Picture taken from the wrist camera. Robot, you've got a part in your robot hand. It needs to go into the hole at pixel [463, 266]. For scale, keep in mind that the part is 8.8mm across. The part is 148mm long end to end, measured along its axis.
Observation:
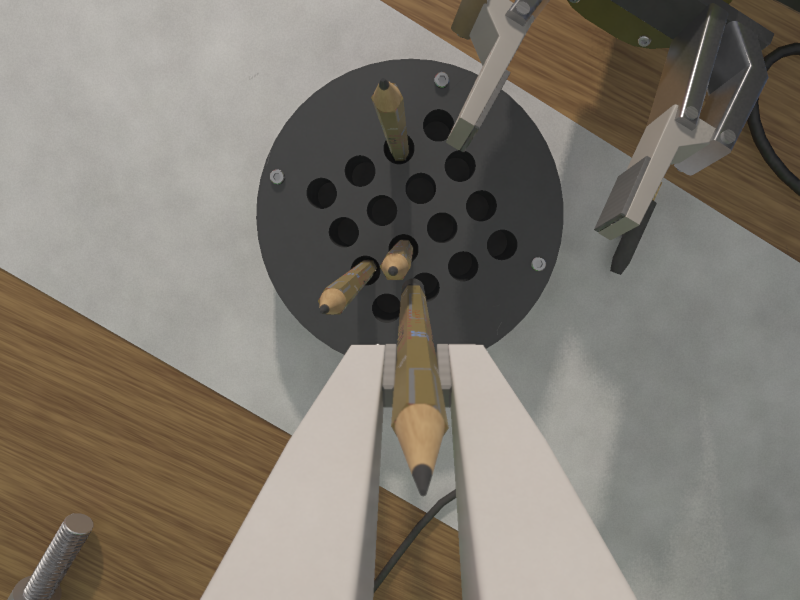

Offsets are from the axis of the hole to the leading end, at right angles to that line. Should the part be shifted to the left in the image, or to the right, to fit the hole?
It should be shifted to the right.
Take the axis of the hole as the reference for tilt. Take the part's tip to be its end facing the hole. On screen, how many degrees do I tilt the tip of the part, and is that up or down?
2.3°, down
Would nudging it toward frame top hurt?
No
